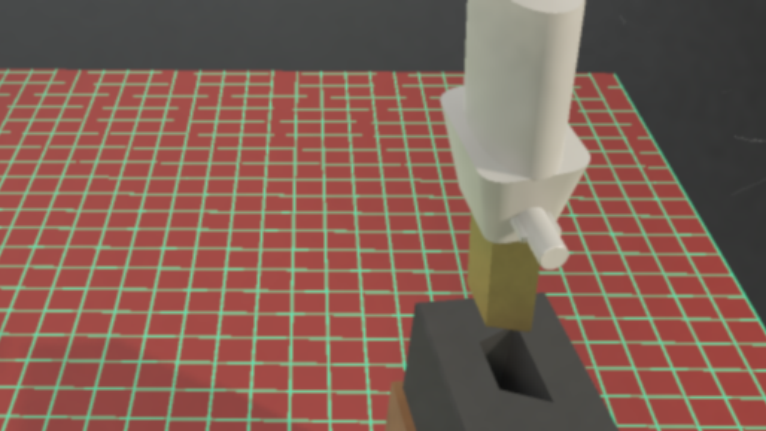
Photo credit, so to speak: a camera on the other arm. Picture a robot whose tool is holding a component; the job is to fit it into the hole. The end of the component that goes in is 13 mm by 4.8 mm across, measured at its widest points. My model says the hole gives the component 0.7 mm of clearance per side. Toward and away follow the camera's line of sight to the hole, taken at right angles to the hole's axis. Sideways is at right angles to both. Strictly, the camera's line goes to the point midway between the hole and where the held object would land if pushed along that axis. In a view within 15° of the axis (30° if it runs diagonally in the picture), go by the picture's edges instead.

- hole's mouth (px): (511, 363)
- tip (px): (494, 302)
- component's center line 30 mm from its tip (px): (514, 77)
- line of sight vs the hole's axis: 48 degrees
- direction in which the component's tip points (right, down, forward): [0.13, 0.68, 0.72]
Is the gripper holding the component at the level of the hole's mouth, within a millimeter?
no
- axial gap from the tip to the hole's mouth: 10.5 mm
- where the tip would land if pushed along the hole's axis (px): (480, 362)
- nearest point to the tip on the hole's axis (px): (528, 303)
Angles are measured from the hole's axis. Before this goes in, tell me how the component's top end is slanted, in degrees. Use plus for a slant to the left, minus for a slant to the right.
+6°
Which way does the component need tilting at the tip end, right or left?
Left
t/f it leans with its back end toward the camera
true
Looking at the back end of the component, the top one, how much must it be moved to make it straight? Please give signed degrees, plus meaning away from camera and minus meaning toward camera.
+4°
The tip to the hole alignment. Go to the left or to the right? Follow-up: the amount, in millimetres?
right, 4.0 mm
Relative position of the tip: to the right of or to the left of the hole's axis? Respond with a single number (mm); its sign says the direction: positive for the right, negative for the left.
-4.0
